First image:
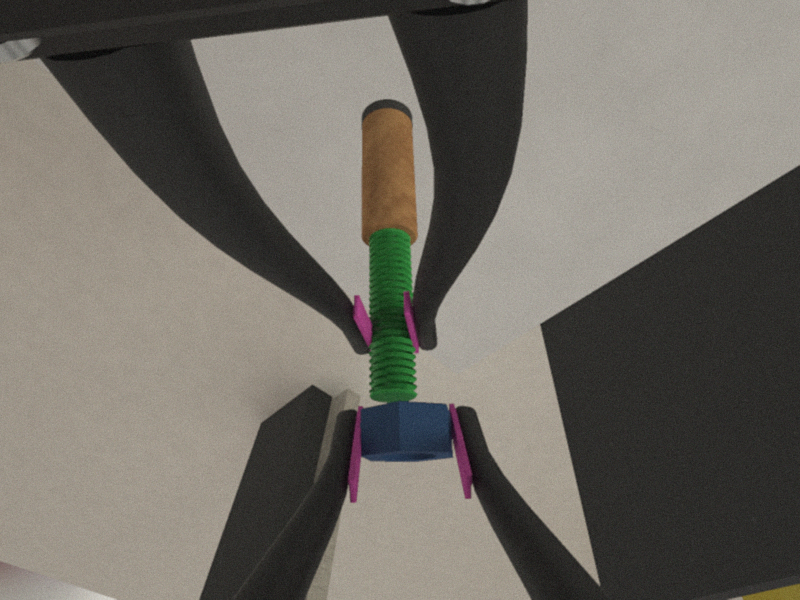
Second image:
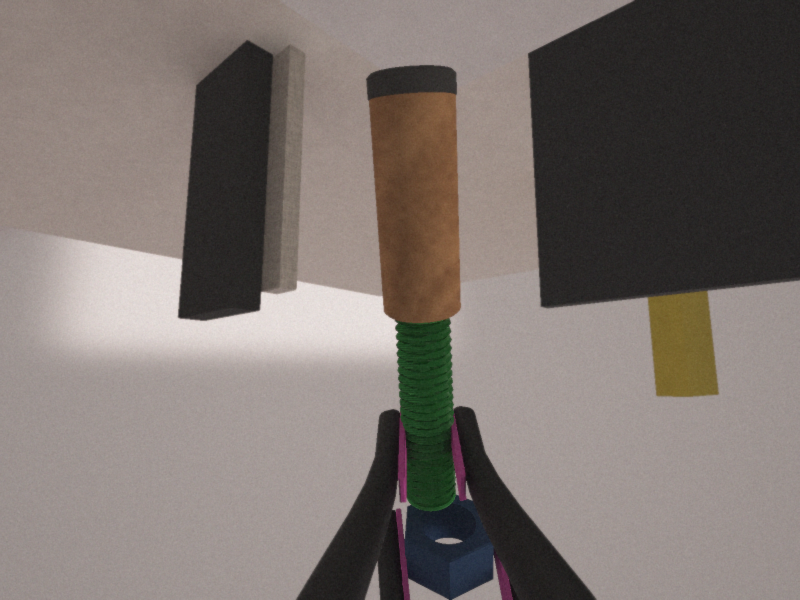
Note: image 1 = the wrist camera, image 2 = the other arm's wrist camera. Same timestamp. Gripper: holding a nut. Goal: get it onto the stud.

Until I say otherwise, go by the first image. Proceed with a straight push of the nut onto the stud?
No. Shift the nut 3 mm left and 5 mm to the far side. Then push it straight on.

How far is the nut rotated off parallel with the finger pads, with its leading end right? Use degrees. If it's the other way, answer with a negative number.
0

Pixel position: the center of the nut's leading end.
[406, 410]

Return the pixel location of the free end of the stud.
[393, 397]

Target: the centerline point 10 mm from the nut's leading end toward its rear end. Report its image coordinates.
[408, 456]

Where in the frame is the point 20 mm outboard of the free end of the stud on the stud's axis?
[395, 485]

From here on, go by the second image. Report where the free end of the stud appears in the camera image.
[430, 494]

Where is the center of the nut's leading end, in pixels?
[447, 522]

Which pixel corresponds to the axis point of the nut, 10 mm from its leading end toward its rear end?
[449, 557]

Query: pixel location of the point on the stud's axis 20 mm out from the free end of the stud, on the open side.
[434, 563]

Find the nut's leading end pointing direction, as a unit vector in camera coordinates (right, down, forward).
[-0.05, -0.96, -0.29]

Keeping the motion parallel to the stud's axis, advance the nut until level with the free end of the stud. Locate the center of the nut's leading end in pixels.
[447, 506]

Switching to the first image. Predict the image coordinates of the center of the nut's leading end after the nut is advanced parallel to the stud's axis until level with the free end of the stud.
[406, 392]

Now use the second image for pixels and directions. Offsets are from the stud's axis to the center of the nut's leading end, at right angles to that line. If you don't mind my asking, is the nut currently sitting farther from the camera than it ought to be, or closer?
closer

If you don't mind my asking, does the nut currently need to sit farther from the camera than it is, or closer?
farther
